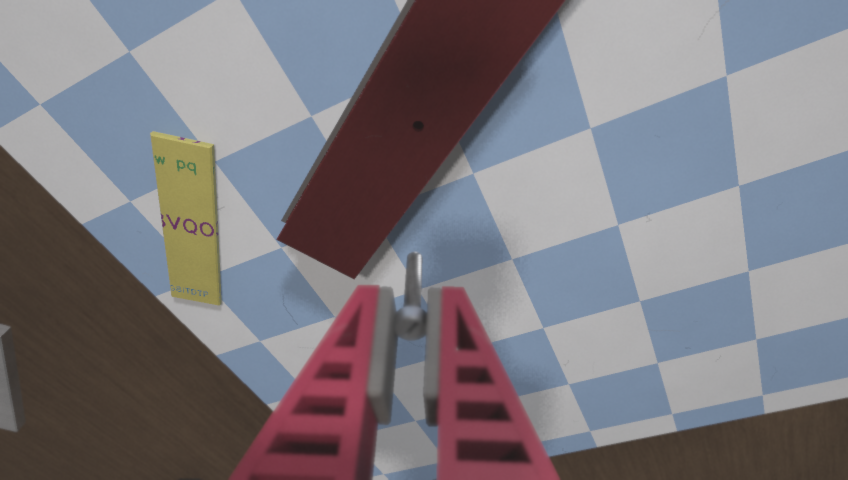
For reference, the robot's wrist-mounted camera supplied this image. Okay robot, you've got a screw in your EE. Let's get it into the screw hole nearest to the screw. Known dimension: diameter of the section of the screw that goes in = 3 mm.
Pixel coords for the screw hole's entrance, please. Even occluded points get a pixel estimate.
(418, 126)

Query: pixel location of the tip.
(414, 257)

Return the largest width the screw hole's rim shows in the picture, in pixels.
12 px

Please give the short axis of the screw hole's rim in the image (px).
11 px

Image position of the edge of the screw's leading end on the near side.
(415, 251)

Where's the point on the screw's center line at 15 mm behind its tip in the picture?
(411, 313)

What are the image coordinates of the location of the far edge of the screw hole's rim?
(417, 131)

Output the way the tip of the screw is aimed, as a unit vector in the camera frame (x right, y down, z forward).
[0.01, -0.59, 0.81]

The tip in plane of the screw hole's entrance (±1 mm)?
no

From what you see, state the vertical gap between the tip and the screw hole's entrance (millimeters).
62.8 mm

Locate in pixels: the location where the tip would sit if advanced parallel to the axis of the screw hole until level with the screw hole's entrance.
(429, 130)

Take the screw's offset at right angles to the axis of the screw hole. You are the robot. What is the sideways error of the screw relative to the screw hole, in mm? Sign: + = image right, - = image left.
+3.4 mm

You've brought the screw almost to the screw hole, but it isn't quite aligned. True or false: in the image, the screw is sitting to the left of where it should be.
False

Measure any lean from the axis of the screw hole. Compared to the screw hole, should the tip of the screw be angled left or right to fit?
Right.

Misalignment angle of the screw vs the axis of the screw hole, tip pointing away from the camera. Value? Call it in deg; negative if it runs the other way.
-1

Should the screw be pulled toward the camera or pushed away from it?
pulled

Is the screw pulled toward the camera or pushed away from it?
pushed
